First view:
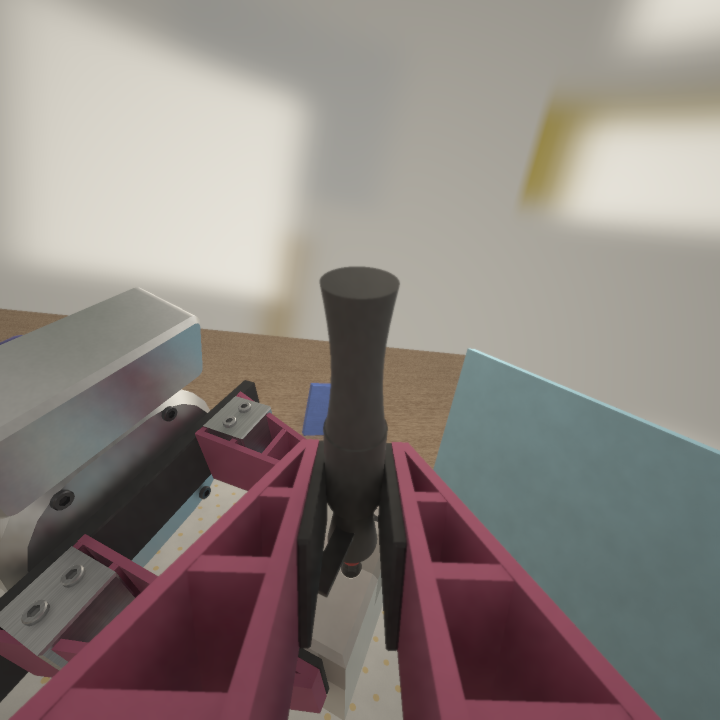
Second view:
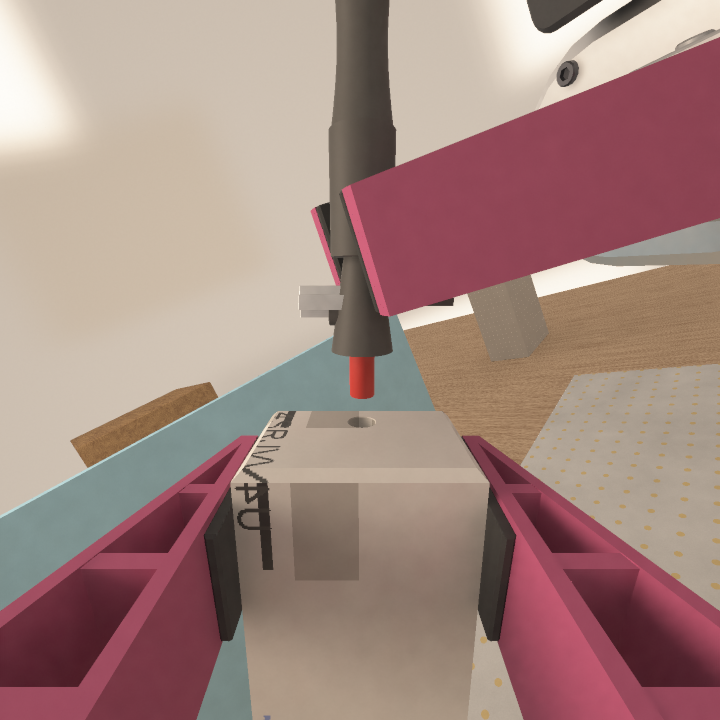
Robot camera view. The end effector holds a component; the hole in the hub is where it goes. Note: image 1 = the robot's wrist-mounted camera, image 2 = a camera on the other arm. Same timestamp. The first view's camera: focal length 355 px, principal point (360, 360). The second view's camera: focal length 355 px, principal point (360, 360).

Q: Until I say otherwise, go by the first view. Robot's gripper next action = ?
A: It's lined up and straight, so guide it straight in.
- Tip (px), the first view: (351, 556)
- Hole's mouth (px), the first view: (351, 566)
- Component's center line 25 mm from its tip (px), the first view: (353, 489)
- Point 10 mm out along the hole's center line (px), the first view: (351, 544)
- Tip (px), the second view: (362, 395)
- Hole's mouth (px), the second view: (361, 421)
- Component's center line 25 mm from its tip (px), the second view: (362, 246)
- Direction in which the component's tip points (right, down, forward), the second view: [0.00, 0.97, 0.23]
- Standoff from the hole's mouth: 5 mm
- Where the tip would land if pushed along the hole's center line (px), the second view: (362, 421)
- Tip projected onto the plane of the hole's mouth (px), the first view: (351, 566)
